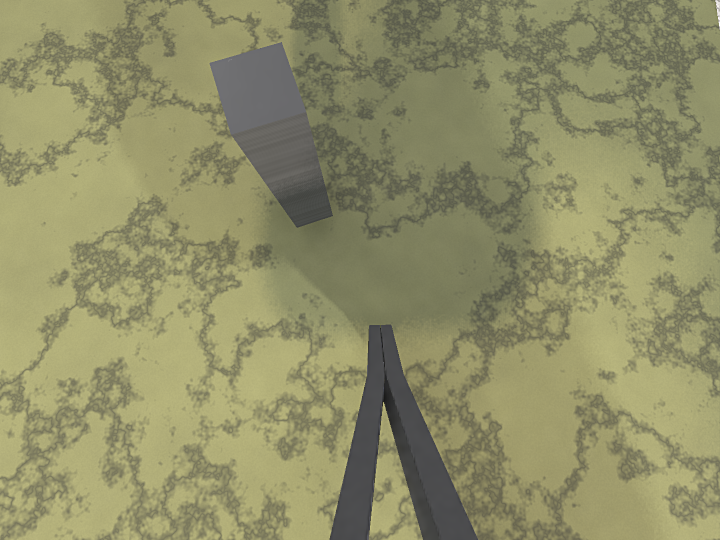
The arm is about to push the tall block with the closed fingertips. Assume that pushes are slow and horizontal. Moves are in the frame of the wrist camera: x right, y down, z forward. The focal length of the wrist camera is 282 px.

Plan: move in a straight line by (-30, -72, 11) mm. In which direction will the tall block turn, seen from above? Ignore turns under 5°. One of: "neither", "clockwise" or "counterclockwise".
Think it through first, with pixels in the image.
The push goes from (379, 340) to (319, 193).
In the image, it goes mostly up.
The center of mass is at (291, 164). Projected to the push's height, it's at (305, 195).
The push's line passes right of the center of mass.
Pushing up, right of the center of mass, turns it counterclockwise.
Answer: counterclockwise
